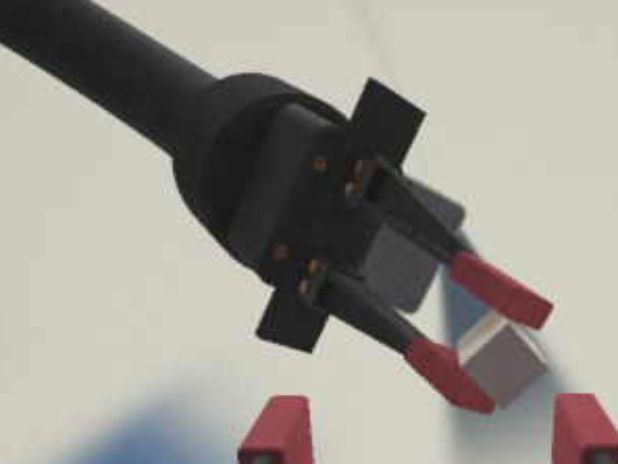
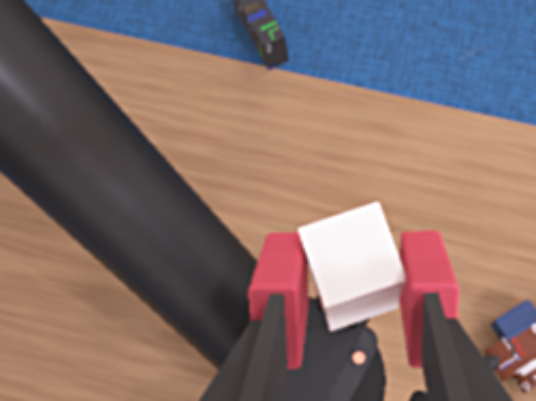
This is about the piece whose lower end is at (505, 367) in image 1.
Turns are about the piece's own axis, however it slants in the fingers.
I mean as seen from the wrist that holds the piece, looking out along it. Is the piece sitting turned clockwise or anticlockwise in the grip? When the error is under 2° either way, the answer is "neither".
anticlockwise
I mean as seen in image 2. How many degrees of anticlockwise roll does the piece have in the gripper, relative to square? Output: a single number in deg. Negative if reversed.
+18.6
